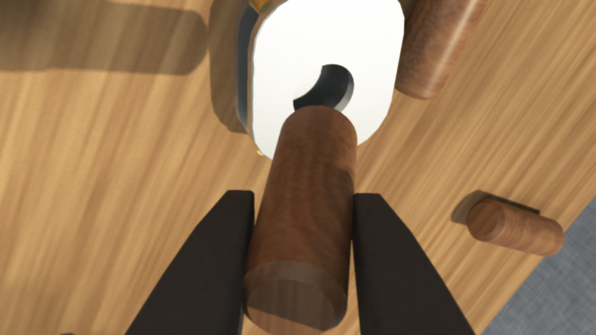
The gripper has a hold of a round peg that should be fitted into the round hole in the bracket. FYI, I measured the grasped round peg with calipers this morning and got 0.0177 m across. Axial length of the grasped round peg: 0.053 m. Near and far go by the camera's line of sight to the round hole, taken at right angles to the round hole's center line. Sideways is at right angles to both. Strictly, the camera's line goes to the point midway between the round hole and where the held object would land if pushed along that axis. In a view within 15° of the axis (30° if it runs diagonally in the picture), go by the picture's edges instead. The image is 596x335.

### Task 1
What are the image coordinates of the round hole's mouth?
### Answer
[324, 94]
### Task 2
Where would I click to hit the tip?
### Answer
[319, 135]
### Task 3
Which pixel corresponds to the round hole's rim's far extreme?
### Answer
[339, 113]
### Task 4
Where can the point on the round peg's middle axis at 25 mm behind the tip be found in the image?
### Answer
[308, 202]
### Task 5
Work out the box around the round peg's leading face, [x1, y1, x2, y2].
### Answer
[289, 108, 349, 159]
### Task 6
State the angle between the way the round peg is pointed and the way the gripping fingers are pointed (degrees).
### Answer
8
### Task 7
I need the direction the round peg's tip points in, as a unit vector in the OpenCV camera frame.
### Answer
[0.12, -0.57, 0.82]
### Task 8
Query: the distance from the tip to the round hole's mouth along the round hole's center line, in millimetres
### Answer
23.3
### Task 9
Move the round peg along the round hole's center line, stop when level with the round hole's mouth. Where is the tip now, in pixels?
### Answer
[280, 85]
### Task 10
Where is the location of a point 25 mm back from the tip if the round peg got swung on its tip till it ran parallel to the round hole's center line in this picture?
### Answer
[373, 203]
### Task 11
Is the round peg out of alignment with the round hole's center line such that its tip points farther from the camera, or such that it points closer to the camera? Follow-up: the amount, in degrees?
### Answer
22° farther
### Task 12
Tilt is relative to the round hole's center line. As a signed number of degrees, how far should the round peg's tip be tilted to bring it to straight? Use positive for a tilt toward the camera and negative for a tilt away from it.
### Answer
+22°
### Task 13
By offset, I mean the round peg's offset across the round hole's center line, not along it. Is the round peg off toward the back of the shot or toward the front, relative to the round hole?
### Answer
Toward the front
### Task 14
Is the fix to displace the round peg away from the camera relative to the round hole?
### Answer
Yes
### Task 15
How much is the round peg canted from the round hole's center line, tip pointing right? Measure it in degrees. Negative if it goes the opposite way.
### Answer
22
